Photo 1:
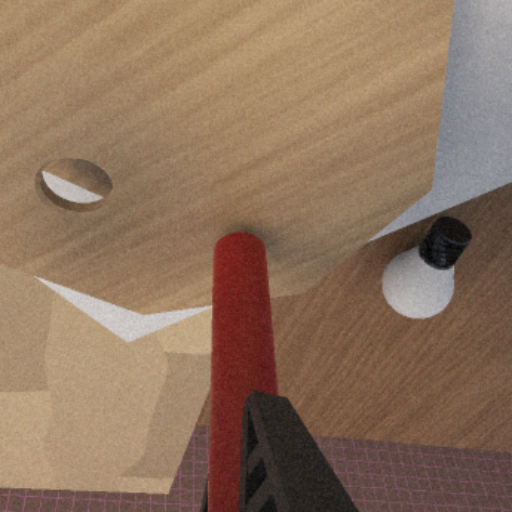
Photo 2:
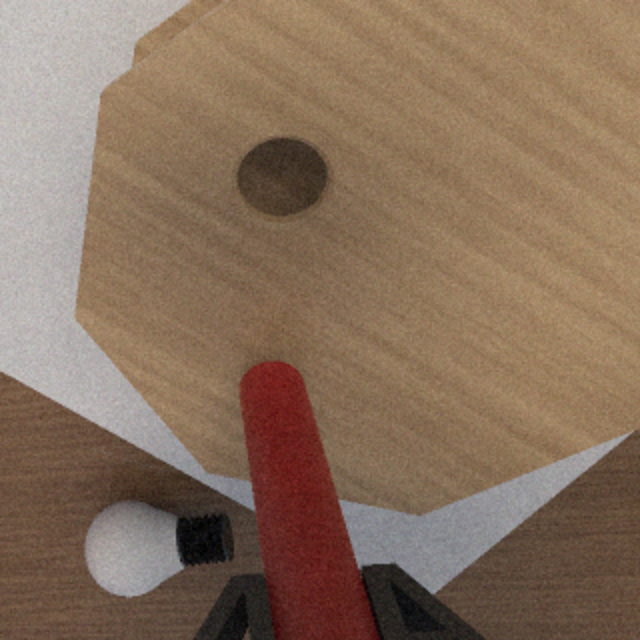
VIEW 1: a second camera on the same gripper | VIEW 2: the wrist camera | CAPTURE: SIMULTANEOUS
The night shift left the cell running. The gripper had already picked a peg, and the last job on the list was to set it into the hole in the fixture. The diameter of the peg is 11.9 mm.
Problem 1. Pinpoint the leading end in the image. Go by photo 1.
[239, 252]
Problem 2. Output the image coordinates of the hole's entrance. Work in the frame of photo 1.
[76, 188]
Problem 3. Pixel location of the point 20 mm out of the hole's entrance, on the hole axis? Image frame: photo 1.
[60, 260]
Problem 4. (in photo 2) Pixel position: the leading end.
[271, 389]
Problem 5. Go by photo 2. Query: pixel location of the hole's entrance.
[282, 183]
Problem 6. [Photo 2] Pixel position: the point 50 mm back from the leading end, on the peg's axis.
[320, 617]
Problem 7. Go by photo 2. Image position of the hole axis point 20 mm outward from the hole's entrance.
[285, 237]
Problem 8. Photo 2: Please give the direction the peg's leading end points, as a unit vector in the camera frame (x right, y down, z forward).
[0.02, -0.36, 0.93]
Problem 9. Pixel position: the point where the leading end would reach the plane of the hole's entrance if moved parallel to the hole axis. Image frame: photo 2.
[271, 375]
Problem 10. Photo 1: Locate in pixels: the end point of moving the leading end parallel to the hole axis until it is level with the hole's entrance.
[238, 238]
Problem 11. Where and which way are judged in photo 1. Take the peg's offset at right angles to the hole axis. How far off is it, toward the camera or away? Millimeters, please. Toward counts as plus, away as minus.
-12.0 mm
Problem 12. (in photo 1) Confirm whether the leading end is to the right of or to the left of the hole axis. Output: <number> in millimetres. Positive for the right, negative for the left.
35.9
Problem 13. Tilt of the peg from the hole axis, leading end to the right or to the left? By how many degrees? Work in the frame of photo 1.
right, 3°
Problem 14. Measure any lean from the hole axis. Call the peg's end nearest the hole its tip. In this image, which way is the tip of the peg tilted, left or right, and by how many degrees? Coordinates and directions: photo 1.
Right, 3 degrees
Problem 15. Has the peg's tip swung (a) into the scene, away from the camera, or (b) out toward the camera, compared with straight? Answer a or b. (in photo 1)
a
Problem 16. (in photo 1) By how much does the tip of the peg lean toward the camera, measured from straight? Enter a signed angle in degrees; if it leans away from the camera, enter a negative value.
-7°
